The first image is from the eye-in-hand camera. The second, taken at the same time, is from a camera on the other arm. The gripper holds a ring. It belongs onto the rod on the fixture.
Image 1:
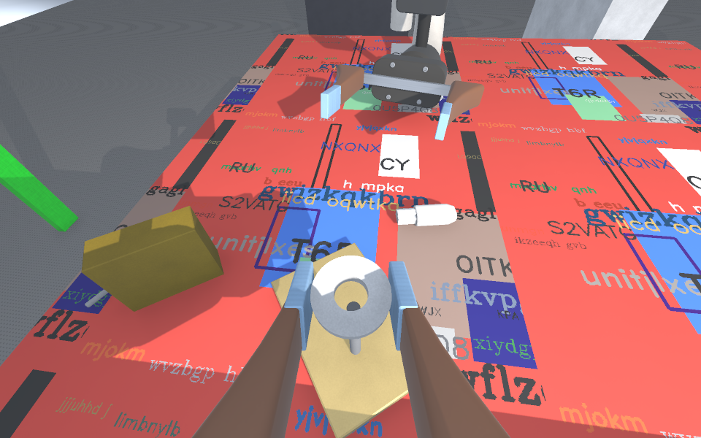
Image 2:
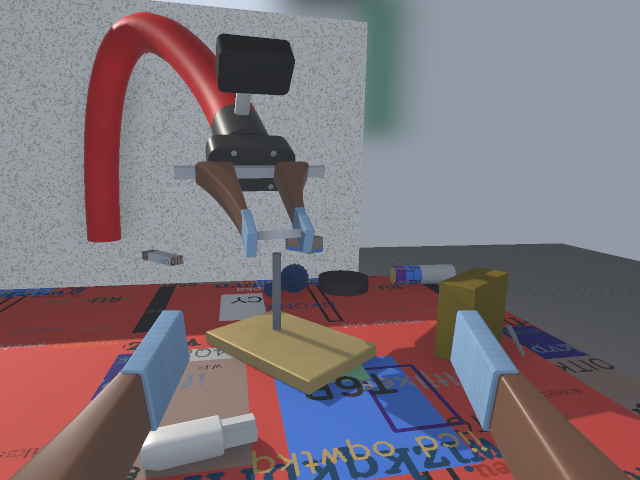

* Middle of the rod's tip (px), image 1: (353, 307)
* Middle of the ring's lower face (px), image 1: (351, 297)
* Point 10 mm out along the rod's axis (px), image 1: (353, 297)
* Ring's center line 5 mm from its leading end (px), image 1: (351, 293)
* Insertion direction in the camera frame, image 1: [0.03, 0.67, 0.74]
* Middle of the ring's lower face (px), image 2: (277, 238)
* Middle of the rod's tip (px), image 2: (276, 253)
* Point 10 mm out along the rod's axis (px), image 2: (276, 238)
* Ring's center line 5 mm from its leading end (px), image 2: (277, 231)
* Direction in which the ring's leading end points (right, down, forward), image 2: [0.06, 1.00, 0.01]
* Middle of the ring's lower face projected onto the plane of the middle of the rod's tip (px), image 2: (277, 252)
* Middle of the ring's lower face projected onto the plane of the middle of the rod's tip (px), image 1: (351, 307)
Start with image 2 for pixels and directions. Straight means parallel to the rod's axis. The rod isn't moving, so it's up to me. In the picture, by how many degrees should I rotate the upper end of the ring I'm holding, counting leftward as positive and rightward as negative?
-4°
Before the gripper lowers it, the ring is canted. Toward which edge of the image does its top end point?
Left
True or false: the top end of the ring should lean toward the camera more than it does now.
True
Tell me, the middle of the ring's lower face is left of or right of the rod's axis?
Right
